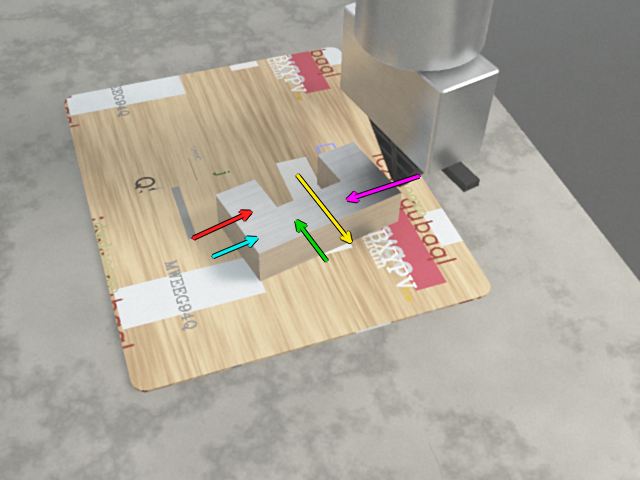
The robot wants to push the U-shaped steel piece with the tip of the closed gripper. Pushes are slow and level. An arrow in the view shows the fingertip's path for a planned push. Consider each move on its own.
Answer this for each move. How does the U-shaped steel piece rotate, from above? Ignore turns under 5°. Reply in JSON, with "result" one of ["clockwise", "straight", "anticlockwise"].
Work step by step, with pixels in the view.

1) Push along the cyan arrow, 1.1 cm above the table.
Center of mass: [312, 212]
Path: [213, 256] to [255, 238]
The line of the push goes through the center of mass.
That leaves almost no lever to turn it.
Answer: {"result": "straight"}

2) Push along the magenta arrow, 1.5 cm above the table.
Center of mass: [312, 212]
Path: [418, 176] to [348, 199]
Looking along the push, its line passes 0.1 cm left of the center of mass.
That leaves almost no lever to turn it.
Answer: {"result": "straight"}
